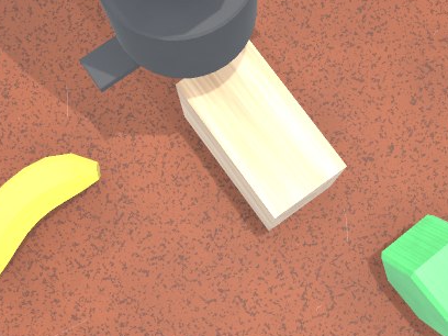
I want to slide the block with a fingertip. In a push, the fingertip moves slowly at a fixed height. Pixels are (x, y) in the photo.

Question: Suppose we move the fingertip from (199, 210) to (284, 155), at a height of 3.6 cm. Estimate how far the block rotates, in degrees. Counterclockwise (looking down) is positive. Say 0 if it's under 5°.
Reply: 40

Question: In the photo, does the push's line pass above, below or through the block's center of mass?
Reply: Below it

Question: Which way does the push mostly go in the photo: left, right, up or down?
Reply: right
